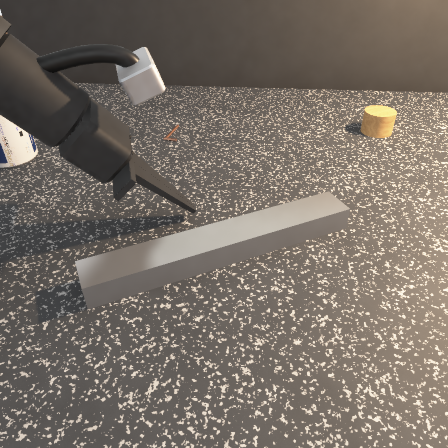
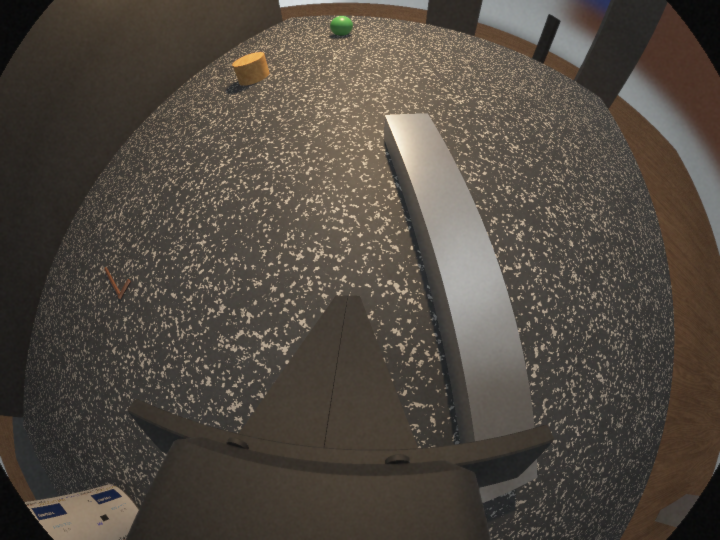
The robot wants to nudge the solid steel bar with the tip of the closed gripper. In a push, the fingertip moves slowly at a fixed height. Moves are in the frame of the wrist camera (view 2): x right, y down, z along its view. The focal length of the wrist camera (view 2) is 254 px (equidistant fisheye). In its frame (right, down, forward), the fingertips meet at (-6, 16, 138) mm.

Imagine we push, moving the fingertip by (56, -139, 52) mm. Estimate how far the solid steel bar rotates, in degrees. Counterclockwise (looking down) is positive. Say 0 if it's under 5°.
-11
